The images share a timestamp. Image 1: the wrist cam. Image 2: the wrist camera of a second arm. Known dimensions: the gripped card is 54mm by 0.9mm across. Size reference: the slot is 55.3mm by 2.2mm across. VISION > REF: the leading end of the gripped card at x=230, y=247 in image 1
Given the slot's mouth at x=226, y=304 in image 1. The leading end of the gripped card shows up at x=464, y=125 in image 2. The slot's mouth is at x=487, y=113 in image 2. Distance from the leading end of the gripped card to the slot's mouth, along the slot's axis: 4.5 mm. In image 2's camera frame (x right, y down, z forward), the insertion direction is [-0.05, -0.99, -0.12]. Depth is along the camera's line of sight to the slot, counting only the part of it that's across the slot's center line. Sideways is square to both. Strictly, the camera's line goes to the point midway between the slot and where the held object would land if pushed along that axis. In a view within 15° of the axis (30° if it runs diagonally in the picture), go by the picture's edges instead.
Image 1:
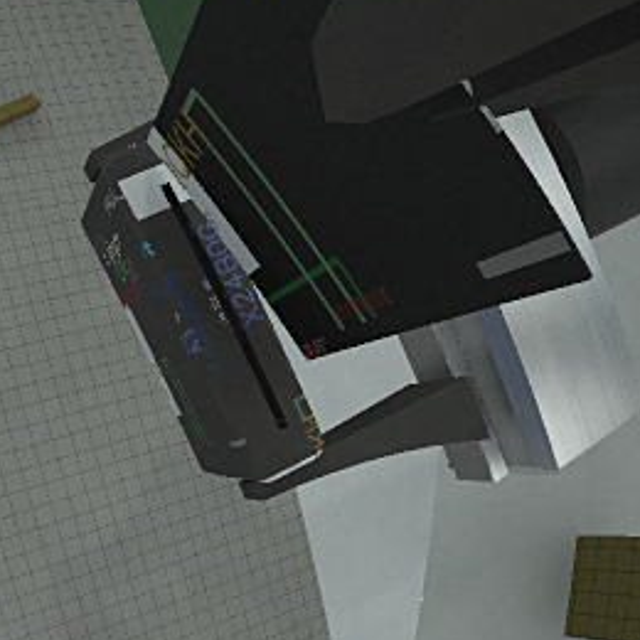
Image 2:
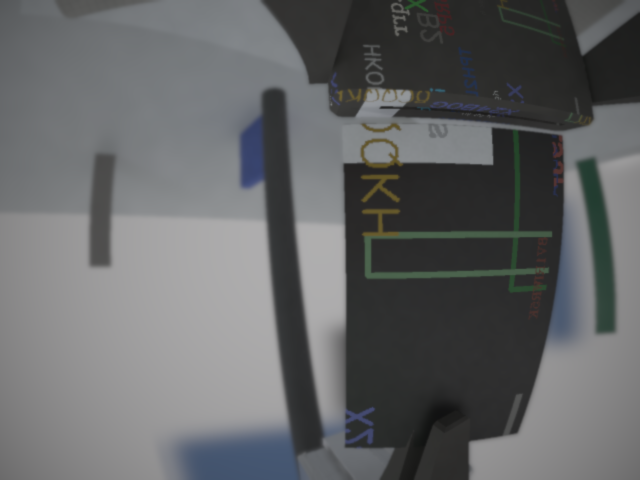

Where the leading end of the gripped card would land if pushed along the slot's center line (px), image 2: x=461, y=105
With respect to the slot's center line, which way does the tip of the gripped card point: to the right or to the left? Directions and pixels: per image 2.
Right
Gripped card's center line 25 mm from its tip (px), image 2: x=465, y=238
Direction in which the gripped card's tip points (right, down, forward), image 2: [-0.03, -0.99, -0.16]
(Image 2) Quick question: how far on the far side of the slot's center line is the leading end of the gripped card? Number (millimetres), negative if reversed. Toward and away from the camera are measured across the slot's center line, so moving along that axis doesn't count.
-9
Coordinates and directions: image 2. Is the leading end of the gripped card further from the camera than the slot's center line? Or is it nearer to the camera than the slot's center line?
Nearer
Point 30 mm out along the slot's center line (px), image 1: x=277, y=273
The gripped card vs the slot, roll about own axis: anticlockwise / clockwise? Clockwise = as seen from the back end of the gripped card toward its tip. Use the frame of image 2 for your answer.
Anticlockwise
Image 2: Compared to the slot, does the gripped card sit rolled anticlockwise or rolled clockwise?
Anticlockwise
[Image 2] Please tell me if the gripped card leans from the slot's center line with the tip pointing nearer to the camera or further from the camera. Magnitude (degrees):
1.2° nearer
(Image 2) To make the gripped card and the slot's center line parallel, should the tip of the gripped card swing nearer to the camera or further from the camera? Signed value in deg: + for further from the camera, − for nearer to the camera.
1.2
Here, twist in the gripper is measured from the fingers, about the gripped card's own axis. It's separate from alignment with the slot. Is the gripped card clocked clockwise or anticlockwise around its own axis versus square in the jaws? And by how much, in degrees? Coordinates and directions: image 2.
31.1° anticlockwise
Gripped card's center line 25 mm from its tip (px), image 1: x=266, y=212
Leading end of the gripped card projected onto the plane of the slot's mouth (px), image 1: x=223, y=253
